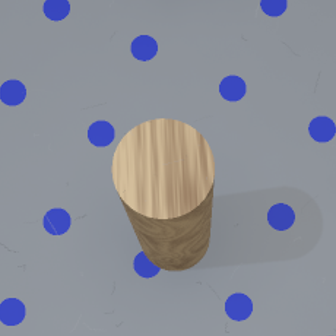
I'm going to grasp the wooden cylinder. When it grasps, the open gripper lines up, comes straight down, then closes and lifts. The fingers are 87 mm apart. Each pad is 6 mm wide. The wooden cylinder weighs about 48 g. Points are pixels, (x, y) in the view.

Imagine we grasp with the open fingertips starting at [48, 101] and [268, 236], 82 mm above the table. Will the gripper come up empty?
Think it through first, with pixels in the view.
Way in: clear.
The fingers overlap it by 24 mm from their tips.
Width at the pads: 31 mm
Once gripped, the pads press on it about 10° from head-on.
Weight: about 48 g
Center of mass: [170, 209], 4 mm horizontally from the middle of where it's gripped
The pads can hold that.
Answer: No
